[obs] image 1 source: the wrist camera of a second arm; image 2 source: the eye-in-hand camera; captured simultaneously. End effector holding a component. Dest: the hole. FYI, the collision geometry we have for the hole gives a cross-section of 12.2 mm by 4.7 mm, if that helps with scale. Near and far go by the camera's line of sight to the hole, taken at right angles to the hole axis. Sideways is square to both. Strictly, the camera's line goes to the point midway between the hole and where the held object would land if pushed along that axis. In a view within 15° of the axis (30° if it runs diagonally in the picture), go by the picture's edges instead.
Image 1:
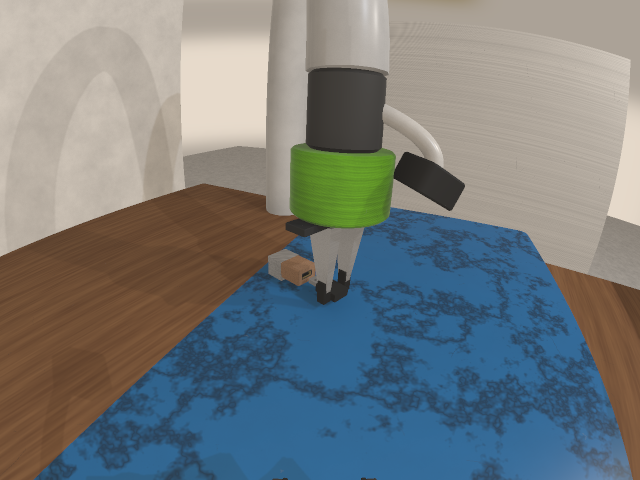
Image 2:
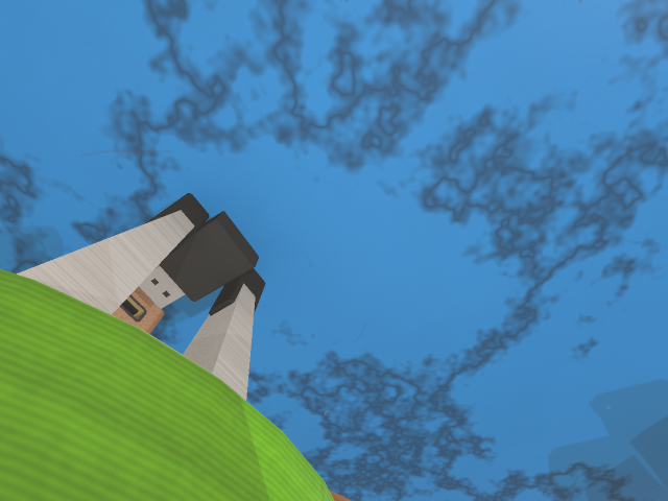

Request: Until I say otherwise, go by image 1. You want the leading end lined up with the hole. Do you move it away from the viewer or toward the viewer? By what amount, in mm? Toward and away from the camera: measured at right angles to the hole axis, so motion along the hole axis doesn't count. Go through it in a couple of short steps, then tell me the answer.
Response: Image 1: leading end at [313, 278], hole at [306, 274]
Image 2: leading end at [150, 292], hole at [127, 302]
Let g be the gap along the axis, d the offset away from image 1's camera, and s the offset downward in image 1
s ≈ 0.8 mm
In image 1 it looks 6.9 mm out along the axis: 0.81 g + 0.59 d = 6.9
In image 2 it looks 1.3 mm across the axis (down is positive): -0.88 d + 0.48 s = 1.3
Solving: g = 9.3 mm, d = -1.0 mm
=> away, 1.0 mm
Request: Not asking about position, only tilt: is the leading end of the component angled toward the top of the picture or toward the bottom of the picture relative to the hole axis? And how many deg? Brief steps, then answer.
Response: Leading end at [313, 278]
30 mm back along its center line: [336, 292]
If it were straight, that would be at [337, 290]
The difference has a component of 1.9 px toward the bottom of the picture
At about 1.1 px/mm, that's 1.9 / 1.1 = 1.7 mm
Its rear end leans asin(1.7 / 30) = 3° that way, so its leading end points toward the top of the picture
=> up, 3°
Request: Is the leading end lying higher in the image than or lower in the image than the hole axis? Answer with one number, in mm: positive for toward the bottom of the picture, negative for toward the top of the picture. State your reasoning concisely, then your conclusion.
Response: Leading end at [313, 278], hole at [306, 274]
Gap along the axis ≈ 9.3 mm
Pushed straight in, it lands at [306, 275]
Its miss has a component of 0.9 px toward the bottom of the picture
Scale that way ≈ 1.02 px/mm
Offset = 0.9 / 1.02 = 0.9 mm
=> 0.9
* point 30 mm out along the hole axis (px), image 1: [330, 286]
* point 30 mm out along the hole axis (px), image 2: [194, 259]
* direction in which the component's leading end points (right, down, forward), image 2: [-0.86, 0.48, 0.20]
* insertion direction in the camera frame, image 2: [-0.84, 0.48, 0.25]
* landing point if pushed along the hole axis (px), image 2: [130, 305]
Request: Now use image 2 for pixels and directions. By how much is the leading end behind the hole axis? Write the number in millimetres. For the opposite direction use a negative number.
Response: 0.3
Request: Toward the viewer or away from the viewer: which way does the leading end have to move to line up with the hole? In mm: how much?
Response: toward, 0.3 mm
